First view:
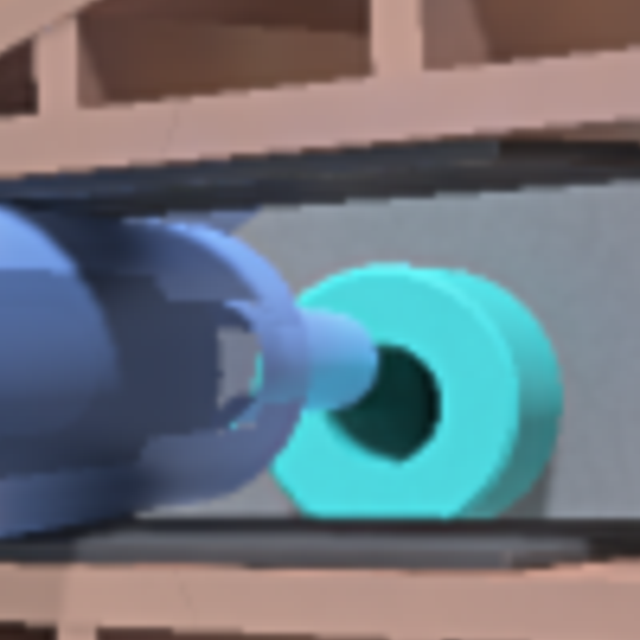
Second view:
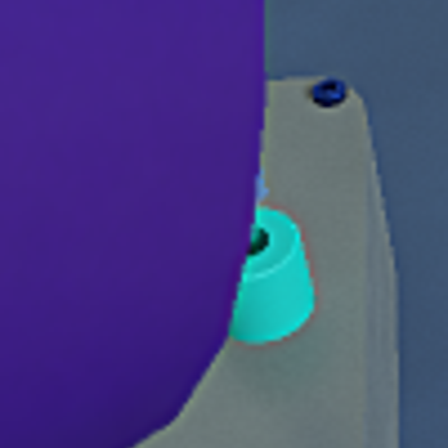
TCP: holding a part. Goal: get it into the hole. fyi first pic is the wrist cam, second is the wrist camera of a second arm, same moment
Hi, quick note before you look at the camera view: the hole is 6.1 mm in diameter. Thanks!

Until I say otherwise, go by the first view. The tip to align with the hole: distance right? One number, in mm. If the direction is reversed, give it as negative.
0
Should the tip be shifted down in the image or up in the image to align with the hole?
Down
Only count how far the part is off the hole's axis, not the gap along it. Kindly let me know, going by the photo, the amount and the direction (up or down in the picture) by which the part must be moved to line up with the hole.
Down, 2 mm
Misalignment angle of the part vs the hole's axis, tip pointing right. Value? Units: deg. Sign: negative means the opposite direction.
0
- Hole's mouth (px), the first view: (382, 404)
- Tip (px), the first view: (330, 360)
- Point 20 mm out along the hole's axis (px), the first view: (273, 413)
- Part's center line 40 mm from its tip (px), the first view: (46, 369)
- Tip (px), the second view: (247, 194)
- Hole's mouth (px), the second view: (246, 241)
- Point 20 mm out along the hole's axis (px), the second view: (211, 116)
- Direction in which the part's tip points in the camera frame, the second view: [0.13, 0.64, 0.76]
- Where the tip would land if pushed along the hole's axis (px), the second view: (261, 245)
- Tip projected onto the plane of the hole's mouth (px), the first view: (373, 359)
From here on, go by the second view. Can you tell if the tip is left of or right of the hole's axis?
Right
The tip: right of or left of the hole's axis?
Right
